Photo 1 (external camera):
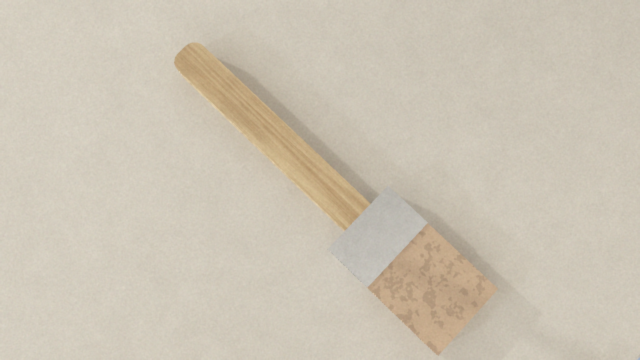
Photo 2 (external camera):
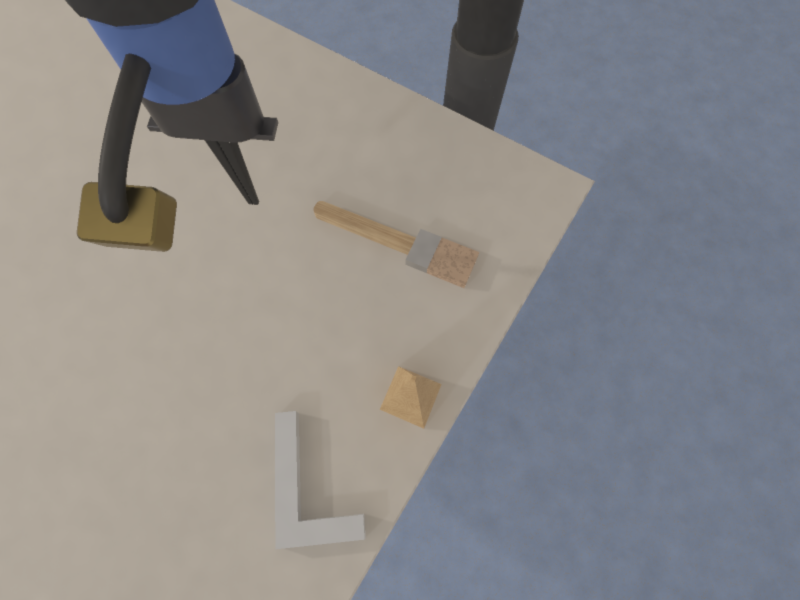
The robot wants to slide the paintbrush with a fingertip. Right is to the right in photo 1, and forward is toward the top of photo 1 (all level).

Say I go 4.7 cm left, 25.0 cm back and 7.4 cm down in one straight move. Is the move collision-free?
No.
